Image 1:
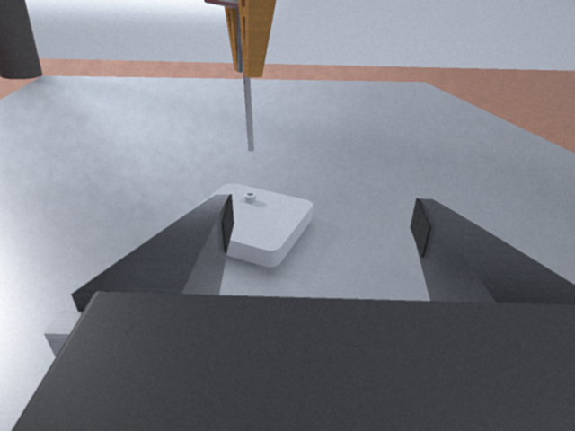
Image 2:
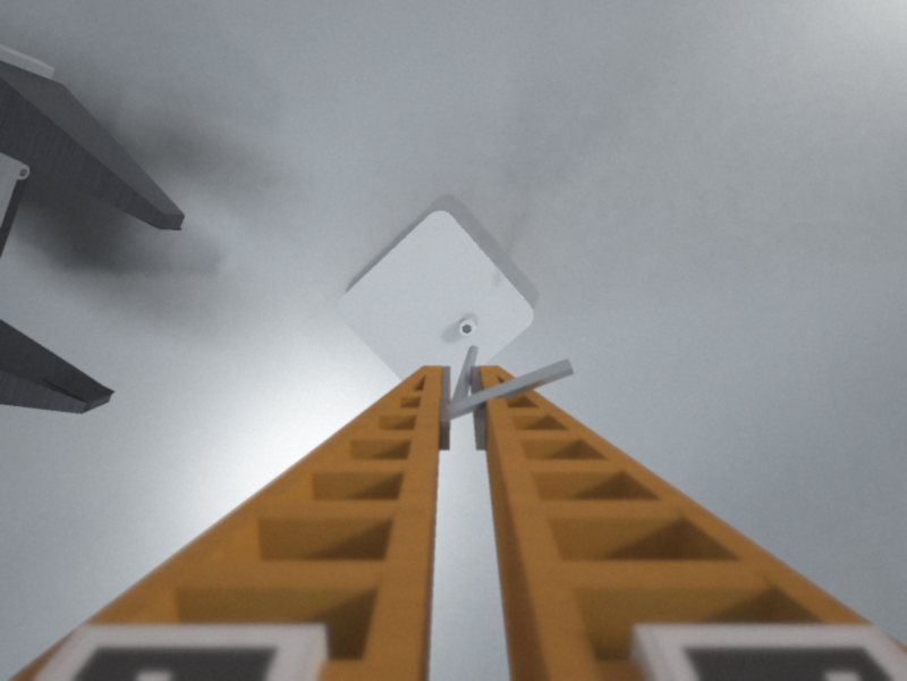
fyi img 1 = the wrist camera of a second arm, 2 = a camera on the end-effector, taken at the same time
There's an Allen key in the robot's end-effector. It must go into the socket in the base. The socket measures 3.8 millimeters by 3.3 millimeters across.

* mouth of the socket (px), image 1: [250, 194]
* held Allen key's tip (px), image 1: [251, 150]
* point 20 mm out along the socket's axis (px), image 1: [250, 160]
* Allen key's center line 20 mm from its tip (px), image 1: [248, 113]
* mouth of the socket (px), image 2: [466, 328]
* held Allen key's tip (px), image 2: [473, 349]
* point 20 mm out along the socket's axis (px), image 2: [468, 342]
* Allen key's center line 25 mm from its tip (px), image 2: [469, 365]
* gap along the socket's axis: 24.7 mm
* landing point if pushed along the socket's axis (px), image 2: [471, 331]
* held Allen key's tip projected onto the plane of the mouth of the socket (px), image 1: [251, 192]

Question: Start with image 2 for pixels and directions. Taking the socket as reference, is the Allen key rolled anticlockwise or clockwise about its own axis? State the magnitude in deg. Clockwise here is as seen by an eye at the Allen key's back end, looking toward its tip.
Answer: Can't tell exactly from this view: somewhere between 33 deg clockwise and 3 deg clockwise. I'd look again from closer, or from another side.

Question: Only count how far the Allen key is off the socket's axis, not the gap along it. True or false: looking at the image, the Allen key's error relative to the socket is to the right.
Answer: True

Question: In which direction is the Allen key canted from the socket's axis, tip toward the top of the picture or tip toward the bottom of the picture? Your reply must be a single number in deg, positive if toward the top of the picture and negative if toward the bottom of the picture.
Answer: -6

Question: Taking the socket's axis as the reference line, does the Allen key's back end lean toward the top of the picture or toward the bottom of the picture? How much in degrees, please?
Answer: 6 deg up

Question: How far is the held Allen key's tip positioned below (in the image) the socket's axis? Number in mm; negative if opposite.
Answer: +1.1

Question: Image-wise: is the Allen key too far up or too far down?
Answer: Too far down

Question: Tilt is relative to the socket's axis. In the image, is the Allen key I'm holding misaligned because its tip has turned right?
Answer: Yes

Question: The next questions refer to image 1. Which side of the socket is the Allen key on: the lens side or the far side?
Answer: the far side

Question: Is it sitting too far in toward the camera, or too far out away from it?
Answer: Too far out away from it

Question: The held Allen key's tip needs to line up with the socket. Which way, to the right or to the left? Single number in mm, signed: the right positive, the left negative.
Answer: -0.4

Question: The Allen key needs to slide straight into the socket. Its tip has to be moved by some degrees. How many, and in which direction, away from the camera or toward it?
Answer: 7 degrees, toward the camera.
